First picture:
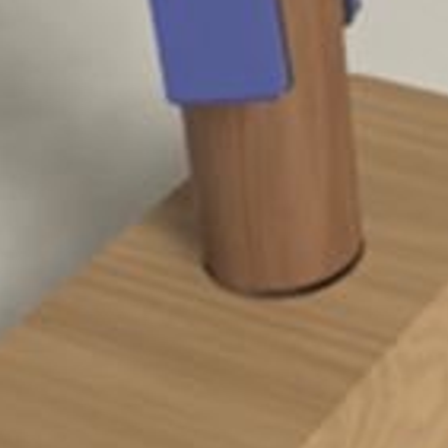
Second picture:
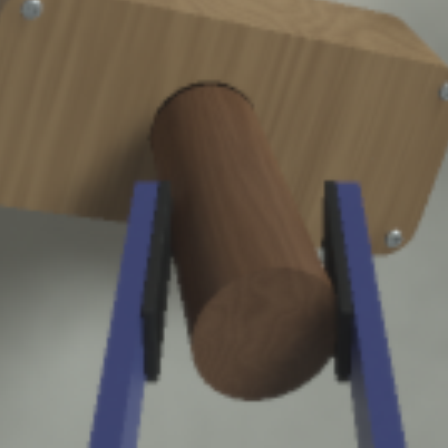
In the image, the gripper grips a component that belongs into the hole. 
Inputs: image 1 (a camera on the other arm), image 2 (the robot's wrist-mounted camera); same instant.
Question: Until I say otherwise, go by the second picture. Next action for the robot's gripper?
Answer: It's lined up and straight, so push it straight in.
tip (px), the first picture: [282, 240]
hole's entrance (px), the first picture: [283, 250]
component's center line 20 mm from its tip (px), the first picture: [268, 120]
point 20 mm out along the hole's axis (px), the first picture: [269, 131]
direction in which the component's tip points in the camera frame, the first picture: [0.04, 0.87, 0.50]
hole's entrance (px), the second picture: [204, 131]
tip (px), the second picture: [205, 135]
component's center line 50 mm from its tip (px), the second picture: [257, 302]
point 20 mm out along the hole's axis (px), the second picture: [221, 185]
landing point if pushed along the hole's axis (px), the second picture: [204, 131]
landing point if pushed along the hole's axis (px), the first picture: [283, 250]
